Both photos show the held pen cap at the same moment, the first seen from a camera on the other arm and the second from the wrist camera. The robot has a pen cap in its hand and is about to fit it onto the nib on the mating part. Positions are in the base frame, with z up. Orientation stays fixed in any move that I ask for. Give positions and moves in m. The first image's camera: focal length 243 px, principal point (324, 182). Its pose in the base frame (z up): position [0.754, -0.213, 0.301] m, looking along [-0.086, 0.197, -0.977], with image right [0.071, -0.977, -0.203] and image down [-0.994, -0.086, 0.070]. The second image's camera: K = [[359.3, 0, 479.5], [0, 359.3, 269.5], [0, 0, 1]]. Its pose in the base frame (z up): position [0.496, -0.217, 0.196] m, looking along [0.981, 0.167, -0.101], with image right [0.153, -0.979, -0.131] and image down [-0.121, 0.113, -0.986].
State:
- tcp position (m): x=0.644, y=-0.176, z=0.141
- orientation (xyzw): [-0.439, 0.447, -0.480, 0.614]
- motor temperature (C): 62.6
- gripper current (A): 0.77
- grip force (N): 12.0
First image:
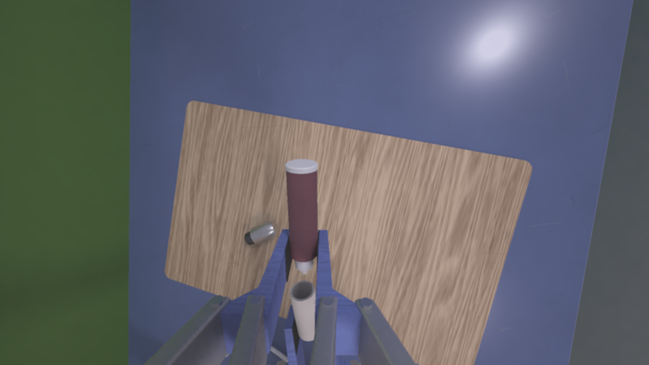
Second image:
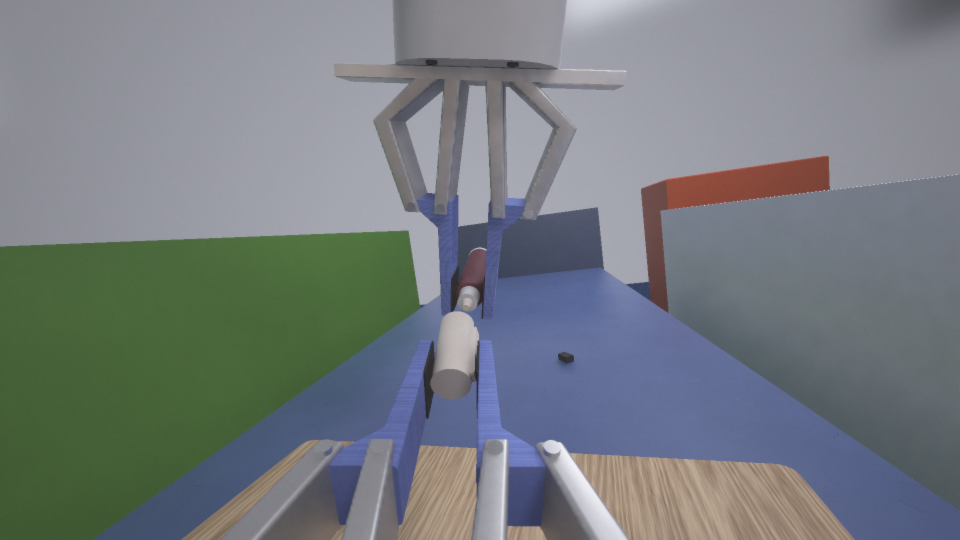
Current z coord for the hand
0.141 m

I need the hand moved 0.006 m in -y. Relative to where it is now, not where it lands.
x=0.000, y=-0.006, z=0.000
